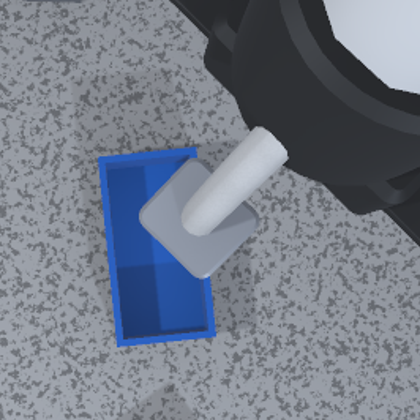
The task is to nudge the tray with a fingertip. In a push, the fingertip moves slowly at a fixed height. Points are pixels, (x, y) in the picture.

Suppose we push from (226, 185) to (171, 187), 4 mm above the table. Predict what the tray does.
It slides, and turns counterclockwise by about 20° (seen from above).
